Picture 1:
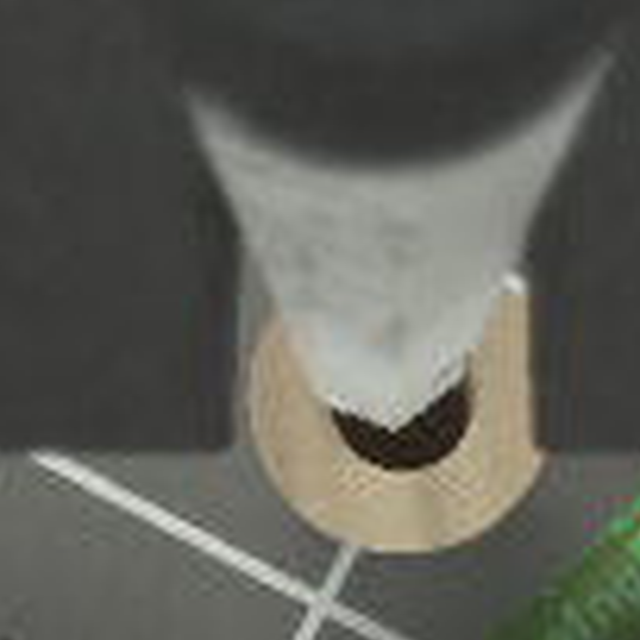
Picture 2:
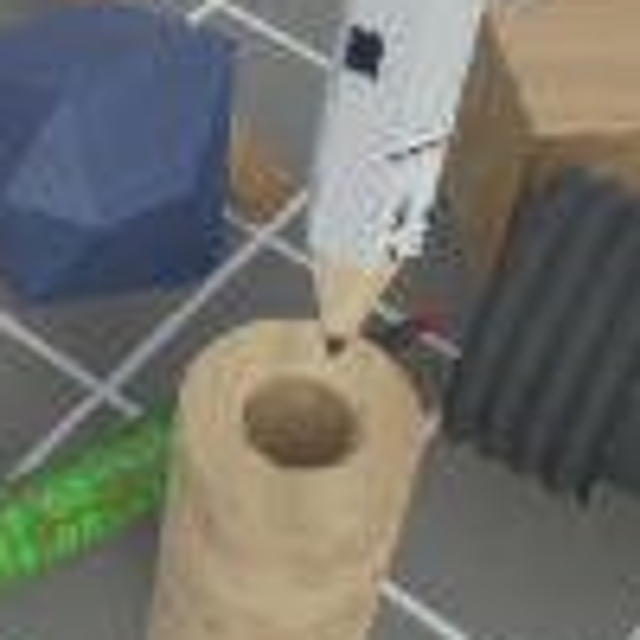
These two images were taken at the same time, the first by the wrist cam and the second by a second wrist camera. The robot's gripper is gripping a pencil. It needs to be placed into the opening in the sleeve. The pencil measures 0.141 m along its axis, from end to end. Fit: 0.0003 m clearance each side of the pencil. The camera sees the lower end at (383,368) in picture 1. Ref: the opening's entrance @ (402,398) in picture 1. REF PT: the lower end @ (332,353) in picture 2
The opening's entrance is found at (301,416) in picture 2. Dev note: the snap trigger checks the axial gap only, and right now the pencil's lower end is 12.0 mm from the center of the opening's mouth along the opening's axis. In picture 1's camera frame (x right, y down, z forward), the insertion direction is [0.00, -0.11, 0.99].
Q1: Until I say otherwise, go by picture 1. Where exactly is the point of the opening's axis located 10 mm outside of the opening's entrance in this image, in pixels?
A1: (403,390)

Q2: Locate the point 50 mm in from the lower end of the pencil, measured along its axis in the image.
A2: (383,298)

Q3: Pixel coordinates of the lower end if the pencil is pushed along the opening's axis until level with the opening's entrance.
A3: (383,379)

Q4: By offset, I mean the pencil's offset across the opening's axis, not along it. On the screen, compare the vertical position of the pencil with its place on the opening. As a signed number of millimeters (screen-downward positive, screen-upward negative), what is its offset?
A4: -1.4 mm

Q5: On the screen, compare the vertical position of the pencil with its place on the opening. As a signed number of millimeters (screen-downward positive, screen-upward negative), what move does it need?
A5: +1.4 mm

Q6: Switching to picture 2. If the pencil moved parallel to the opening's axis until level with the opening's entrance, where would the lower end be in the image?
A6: (315,431)

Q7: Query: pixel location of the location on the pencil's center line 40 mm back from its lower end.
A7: (407,20)

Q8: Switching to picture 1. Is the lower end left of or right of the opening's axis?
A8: Left

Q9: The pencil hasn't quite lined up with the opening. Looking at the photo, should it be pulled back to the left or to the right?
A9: It should be pulled back to the right.

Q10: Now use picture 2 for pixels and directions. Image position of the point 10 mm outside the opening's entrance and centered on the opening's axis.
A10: (315,351)

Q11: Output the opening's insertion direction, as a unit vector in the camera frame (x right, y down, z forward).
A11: [-0.11, 0.73, 0.68]

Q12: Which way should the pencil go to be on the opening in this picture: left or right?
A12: left

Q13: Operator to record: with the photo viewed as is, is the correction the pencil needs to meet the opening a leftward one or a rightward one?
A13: Leftward
